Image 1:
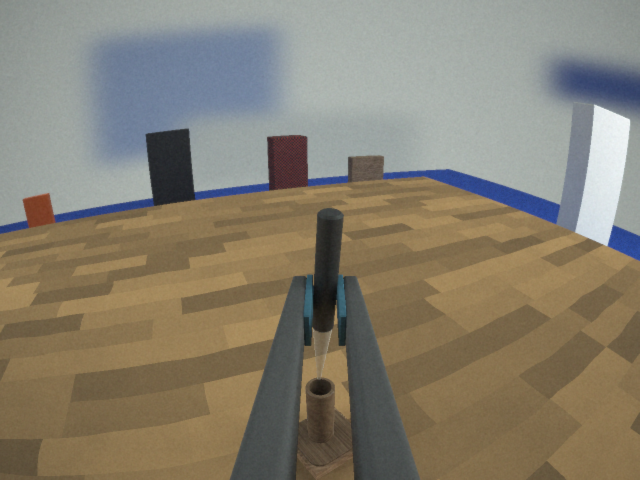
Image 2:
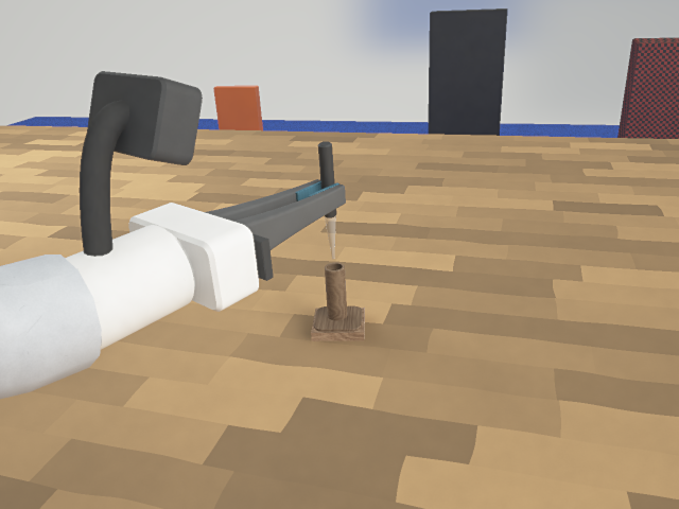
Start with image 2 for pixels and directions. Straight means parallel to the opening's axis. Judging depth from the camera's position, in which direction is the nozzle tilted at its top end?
Toward the camera's position
